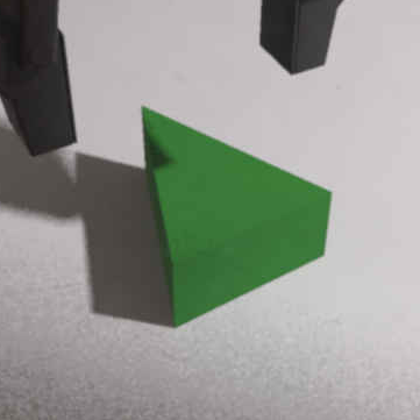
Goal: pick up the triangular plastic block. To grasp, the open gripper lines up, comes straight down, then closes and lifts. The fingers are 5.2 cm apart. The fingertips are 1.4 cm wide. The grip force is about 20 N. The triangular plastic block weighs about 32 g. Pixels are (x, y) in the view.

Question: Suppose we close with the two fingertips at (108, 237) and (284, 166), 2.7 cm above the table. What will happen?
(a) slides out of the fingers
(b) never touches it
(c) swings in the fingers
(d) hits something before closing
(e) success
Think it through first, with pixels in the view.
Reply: Way in: clear.
Between the pads: nothing. They close 0.3 cm short of it.
Answer: b
